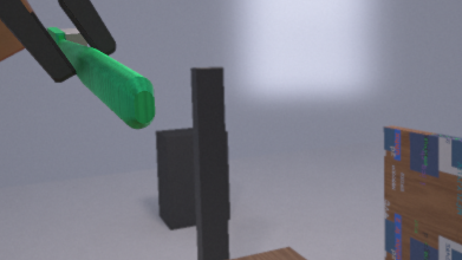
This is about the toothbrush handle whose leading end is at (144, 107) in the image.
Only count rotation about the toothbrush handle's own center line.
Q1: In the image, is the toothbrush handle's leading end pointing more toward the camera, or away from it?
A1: Toward
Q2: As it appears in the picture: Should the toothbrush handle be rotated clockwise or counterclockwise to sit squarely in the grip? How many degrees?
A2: Counterclockwise, 24°
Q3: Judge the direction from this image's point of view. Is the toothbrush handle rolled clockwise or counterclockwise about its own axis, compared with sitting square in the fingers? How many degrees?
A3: Clockwise, 24°
